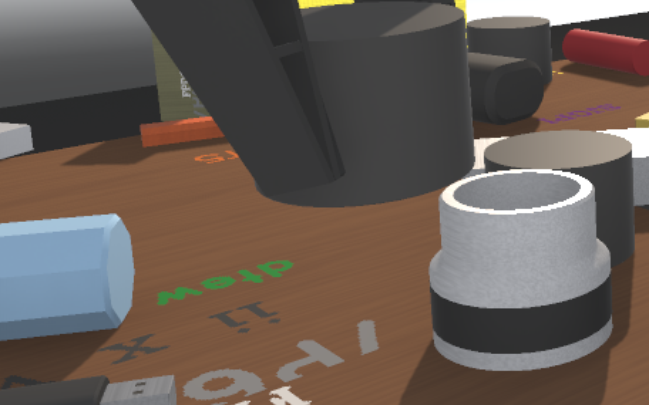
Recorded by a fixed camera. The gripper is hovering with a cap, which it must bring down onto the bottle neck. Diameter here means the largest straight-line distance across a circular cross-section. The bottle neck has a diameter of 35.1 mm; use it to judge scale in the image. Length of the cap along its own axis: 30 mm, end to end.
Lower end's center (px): (367, 171)
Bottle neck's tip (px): (517, 190)
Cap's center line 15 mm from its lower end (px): (360, 95)
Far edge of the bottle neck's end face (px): (512, 170)
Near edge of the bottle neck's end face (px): (523, 213)
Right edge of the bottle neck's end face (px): (590, 184)
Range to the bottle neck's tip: 25.3 cm
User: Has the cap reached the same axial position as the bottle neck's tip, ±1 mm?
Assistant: No
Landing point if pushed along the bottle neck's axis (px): (373, 247)
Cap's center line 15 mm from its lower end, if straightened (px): (362, 95)
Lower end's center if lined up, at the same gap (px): (514, 124)
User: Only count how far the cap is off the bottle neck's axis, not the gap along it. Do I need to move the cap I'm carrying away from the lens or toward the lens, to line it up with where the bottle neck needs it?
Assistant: I need to move it away from the lens.
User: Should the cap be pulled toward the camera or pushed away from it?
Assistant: pushed
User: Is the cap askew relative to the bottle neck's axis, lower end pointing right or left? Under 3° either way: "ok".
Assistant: ok
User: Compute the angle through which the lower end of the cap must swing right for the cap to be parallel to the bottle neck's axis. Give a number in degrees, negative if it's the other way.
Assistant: -1
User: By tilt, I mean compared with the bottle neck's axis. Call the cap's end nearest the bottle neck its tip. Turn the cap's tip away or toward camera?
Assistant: toward
